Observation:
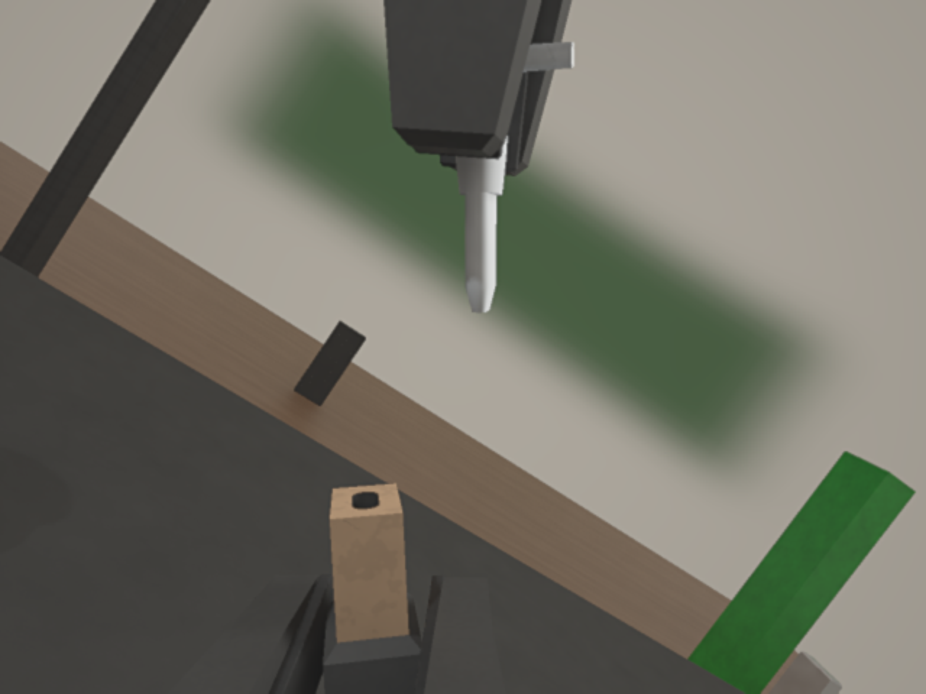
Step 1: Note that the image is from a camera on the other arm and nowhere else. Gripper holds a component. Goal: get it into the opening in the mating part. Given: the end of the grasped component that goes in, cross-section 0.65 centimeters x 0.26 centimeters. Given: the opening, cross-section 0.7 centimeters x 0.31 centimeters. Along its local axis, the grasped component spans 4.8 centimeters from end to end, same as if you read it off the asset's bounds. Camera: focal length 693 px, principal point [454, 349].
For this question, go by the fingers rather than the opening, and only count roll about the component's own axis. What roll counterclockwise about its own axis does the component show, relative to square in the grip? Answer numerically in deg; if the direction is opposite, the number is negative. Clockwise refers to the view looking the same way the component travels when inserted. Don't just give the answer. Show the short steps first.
Across its tip, its midline runs from [474, 310] to [487, 311]
Square in the fingers, that would run from [474, 310] to [487, 311]
So it's rolled about 0°
Final answer: 0
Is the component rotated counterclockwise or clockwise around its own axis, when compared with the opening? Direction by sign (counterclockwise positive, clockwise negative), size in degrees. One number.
-22
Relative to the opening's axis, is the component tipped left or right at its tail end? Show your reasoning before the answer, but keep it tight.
Tip at [480, 310]
10 mm back along its center line: [480, 218]
If it were straight, that would be at [477, 219]
The difference has a component of 3.0 px right
At about 9.21 px/mm, that's 3.0 / 9.21 = 0.3 mm
Its tail end leans asin(0.3 / 10) = 2° that way, so its tip points left
Final answer: right
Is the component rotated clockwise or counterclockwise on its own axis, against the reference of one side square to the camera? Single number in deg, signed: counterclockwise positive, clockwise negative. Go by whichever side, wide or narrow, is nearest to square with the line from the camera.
-11
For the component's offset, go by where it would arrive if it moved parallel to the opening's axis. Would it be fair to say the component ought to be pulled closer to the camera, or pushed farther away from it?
pushed
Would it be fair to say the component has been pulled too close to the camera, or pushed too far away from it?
pulled
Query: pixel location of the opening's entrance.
[365, 500]
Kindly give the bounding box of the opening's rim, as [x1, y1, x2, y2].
[351, 491, 379, 509]
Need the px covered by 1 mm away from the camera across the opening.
2.7
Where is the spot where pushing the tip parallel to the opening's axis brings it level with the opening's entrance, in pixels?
[487, 498]
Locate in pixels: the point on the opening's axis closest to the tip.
[355, 315]
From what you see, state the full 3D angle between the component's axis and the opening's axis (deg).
5
